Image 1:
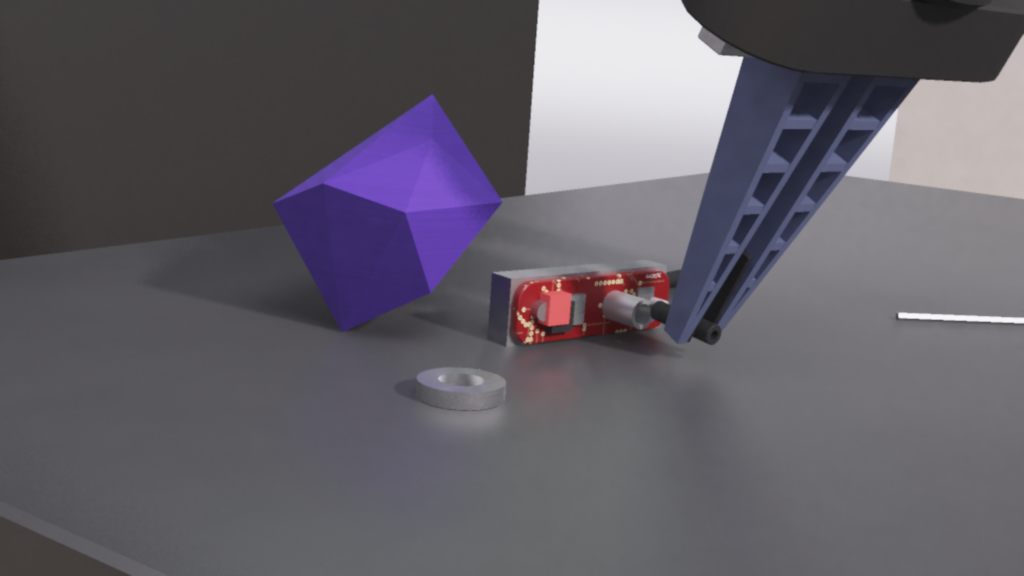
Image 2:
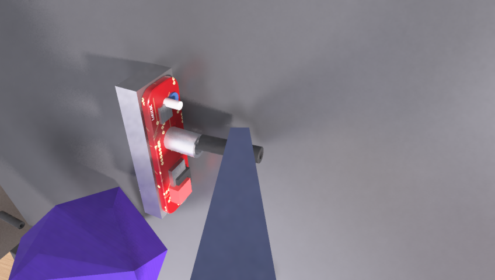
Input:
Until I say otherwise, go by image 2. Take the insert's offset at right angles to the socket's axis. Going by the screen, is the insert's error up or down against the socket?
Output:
The error is up on the screen.

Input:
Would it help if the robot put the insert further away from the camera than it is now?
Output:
Yes

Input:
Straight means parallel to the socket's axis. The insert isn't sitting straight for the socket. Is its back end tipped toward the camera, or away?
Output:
Away

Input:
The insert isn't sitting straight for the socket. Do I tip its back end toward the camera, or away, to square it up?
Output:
Toward

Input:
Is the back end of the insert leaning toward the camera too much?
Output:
No

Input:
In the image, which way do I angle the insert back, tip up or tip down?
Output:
Tip up
